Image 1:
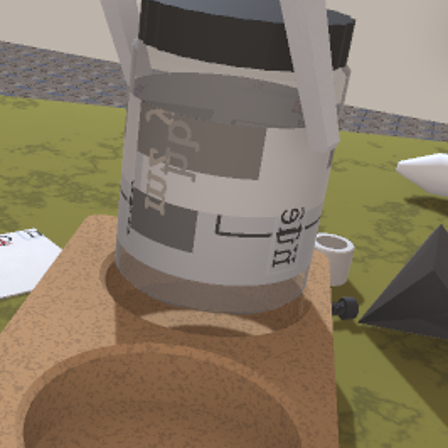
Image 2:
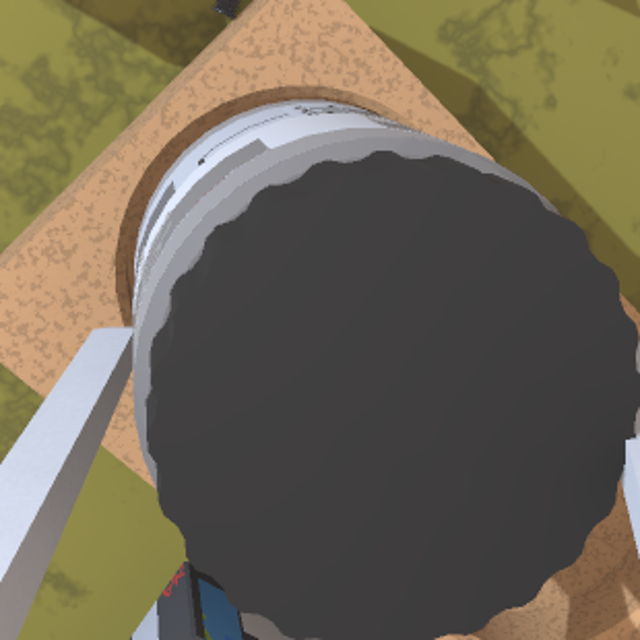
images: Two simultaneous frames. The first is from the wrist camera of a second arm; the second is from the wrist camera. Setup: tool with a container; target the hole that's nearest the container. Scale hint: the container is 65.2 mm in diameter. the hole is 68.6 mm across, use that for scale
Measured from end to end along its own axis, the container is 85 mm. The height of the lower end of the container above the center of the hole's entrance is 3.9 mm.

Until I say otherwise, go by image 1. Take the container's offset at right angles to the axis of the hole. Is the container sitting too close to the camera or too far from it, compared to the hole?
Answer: Too far

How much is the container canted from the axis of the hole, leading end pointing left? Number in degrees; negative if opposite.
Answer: 0

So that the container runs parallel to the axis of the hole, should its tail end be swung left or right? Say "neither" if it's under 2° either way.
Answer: neither
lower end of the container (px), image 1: (210, 269)
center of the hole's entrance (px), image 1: (205, 280)
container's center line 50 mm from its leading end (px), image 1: (231, 125)
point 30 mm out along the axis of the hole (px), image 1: (218, 198)
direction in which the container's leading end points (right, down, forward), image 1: [-0.11, 0.89, 0.44]
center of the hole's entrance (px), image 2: (303, 268)
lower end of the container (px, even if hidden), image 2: (305, 265)
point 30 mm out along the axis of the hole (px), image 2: (329, 305)
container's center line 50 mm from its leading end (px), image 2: (354, 335)
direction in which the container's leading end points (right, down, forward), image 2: [-0.24, -0.16, 0.96]
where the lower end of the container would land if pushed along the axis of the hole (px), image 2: (302, 261)
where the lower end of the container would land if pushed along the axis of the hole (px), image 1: (208, 279)

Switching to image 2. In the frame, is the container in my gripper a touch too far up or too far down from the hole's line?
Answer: up

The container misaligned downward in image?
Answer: No
